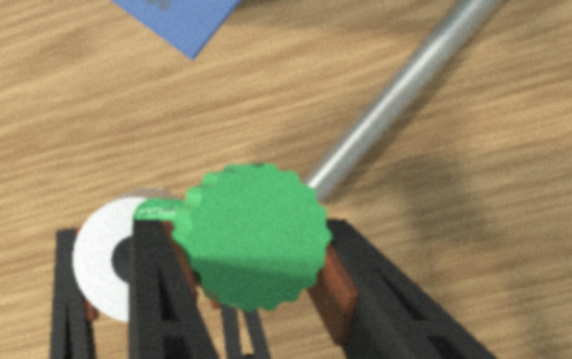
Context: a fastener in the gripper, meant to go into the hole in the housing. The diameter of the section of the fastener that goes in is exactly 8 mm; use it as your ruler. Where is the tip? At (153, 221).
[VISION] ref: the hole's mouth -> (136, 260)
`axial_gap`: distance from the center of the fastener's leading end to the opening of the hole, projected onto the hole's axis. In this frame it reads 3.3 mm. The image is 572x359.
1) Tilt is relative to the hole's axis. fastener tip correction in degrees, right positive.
21
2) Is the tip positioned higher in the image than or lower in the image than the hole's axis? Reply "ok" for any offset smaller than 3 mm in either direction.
higher
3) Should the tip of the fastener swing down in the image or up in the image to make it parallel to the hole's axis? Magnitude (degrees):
up, 2 degrees
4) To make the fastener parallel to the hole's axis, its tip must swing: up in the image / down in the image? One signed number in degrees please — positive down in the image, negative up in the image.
-2
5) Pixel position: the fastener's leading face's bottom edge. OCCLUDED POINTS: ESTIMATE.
(153, 244)
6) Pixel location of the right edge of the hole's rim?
(163, 261)
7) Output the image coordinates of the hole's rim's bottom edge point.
(136, 286)
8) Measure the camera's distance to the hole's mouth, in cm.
20.3 cm
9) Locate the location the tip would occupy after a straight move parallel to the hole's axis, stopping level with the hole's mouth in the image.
(154, 219)
